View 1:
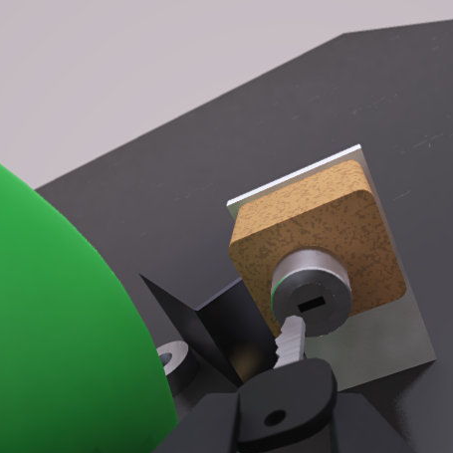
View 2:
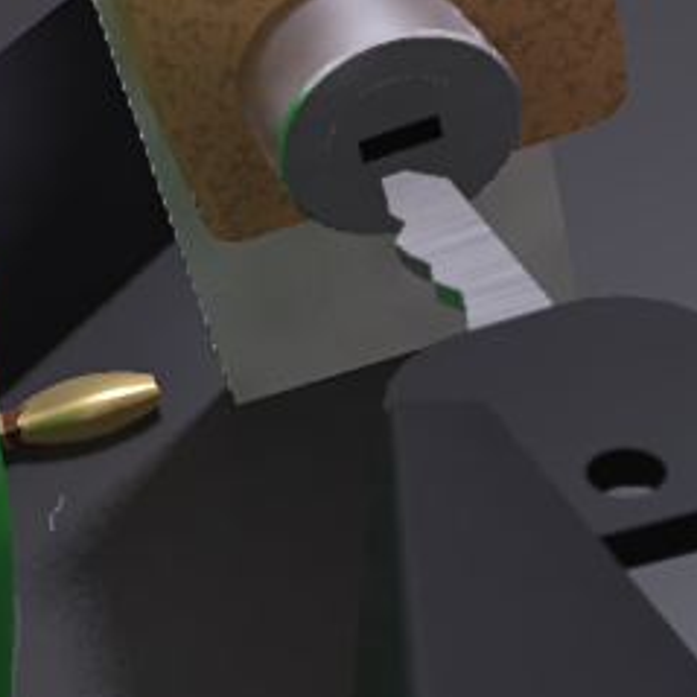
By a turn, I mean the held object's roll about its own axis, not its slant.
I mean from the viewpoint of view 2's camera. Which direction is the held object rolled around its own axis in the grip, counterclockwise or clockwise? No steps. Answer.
Counterclockwise
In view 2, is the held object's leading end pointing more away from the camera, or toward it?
Away
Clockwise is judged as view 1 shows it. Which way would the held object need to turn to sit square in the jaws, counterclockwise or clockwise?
Clockwise
